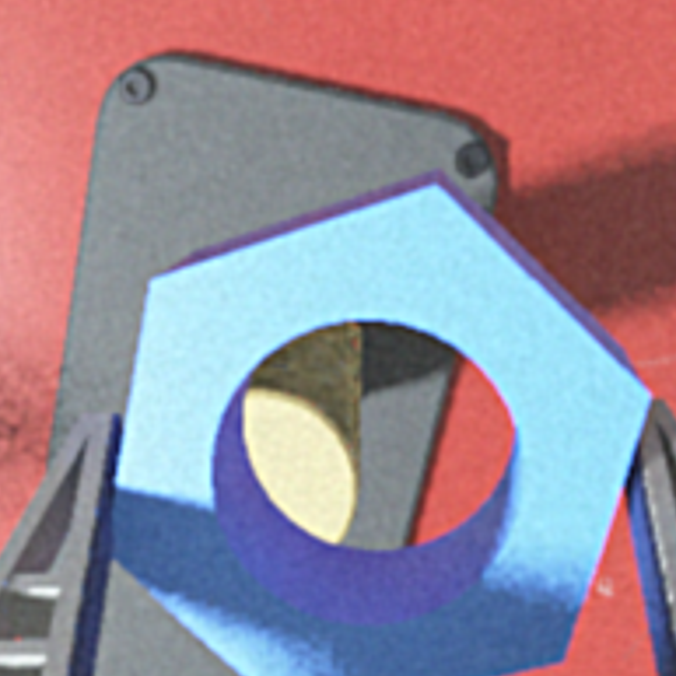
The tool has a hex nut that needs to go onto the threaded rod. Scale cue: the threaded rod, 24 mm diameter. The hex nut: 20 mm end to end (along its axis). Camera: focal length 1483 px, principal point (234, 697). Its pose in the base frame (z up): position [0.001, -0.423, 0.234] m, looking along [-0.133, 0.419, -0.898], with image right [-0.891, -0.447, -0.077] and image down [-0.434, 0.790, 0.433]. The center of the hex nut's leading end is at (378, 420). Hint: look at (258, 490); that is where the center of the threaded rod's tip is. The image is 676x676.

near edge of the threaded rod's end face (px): (267, 398)
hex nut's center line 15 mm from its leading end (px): (368, 461)
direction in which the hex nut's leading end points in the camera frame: [0.14, -0.39, 0.91]
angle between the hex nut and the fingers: 26.3°
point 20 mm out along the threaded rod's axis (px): (246, 549)
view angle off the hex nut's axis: 12.8°
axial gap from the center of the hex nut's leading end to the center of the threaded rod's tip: 32.1 mm
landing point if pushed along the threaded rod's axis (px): (375, 343)
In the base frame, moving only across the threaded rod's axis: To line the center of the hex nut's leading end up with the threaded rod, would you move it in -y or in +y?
+y
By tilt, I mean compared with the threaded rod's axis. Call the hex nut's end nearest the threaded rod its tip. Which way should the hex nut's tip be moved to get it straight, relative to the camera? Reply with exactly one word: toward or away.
toward
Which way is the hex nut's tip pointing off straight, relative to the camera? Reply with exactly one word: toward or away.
away
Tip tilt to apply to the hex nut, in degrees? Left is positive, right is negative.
+3.9°
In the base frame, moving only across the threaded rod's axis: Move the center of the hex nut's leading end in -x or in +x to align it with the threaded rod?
+x
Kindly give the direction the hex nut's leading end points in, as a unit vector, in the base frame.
[-0.08, 0.01, -1.00]
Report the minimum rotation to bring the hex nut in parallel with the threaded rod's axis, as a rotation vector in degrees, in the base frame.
[-1, -4, 0]
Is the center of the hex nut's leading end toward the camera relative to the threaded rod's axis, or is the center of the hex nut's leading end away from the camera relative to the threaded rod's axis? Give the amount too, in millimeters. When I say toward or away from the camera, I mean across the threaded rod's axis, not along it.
toward, 18.2 mm
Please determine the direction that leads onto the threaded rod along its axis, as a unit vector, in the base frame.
[0.00, 0.00, -1.00]
